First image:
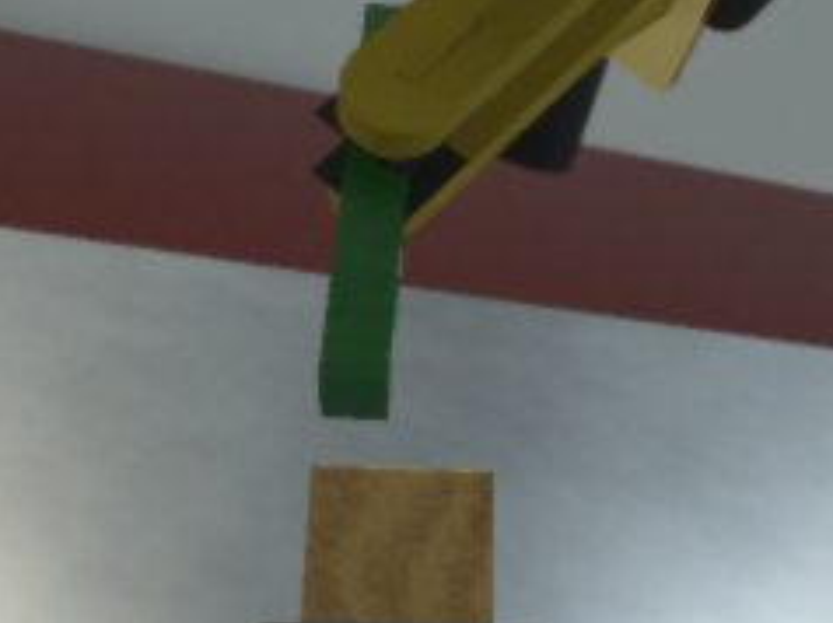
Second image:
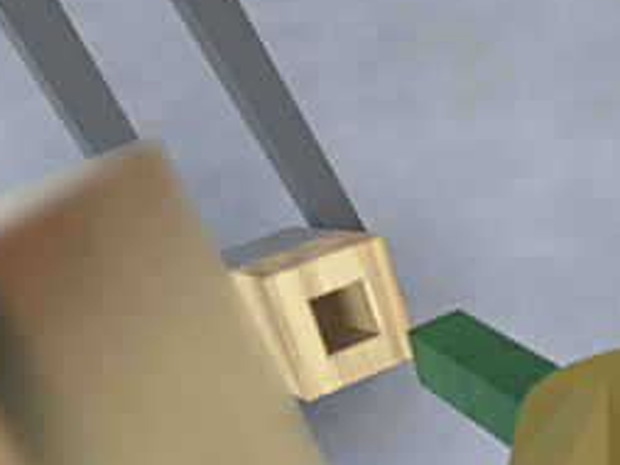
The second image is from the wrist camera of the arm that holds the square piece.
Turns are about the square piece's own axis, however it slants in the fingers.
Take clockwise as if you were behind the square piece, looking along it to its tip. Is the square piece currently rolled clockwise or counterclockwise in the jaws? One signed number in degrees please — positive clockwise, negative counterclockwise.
6.0
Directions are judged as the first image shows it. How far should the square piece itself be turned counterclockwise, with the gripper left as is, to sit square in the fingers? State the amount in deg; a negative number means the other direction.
-6.0
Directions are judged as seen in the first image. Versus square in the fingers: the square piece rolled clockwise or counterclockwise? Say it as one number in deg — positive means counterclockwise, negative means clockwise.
6.0
